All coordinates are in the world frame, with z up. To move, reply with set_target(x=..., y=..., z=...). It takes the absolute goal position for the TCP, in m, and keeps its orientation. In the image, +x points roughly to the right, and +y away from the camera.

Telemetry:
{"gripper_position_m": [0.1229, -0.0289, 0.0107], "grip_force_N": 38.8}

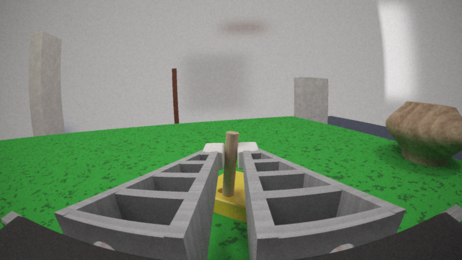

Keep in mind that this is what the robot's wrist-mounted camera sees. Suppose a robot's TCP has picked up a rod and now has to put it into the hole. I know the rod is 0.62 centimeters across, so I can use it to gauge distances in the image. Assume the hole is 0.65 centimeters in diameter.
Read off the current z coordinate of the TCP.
0.0107
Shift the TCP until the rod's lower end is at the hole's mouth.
set_target(x=0.1198, y=-0.0236, z=0.0102)
